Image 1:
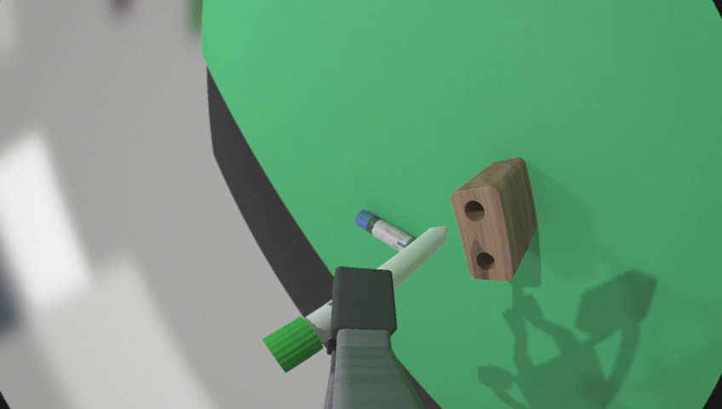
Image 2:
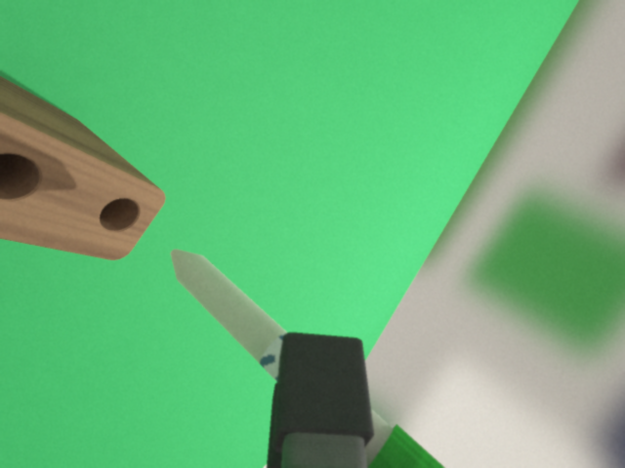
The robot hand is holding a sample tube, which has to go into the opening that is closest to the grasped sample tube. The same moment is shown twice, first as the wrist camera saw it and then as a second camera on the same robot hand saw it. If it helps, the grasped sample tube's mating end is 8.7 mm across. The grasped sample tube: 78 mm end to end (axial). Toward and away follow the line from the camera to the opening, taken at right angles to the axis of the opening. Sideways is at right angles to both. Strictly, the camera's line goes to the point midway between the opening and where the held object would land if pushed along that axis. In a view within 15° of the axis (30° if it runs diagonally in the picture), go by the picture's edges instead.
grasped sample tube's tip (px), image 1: [446, 228]
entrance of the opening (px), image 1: [474, 211]
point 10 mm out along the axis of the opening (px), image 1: [465, 220]
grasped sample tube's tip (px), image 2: [174, 252]
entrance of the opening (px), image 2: [120, 215]
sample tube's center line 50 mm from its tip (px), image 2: [313, 386]
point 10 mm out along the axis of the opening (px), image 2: [138, 233]
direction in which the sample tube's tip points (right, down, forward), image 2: [-0.74, -0.52, 0.43]
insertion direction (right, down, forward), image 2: [-0.74, -0.52, 0.42]
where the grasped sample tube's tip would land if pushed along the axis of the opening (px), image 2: [131, 211]
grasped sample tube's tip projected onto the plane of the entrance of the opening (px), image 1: [469, 207]

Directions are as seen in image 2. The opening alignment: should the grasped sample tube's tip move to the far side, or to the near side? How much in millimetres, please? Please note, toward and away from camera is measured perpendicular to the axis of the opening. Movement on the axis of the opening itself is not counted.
near side, 1 mm

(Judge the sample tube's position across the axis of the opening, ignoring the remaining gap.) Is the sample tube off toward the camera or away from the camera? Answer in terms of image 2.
away from the camera

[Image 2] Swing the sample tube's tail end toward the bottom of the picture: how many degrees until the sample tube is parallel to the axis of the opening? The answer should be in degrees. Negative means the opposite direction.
0

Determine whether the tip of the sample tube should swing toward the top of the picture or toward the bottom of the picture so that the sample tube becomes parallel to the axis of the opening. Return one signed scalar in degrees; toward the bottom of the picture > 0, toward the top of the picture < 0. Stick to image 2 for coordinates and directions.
0

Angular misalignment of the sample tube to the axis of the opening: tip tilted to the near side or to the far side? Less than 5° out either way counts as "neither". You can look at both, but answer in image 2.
neither

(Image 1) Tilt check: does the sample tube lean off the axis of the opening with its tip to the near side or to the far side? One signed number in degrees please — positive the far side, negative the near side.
0
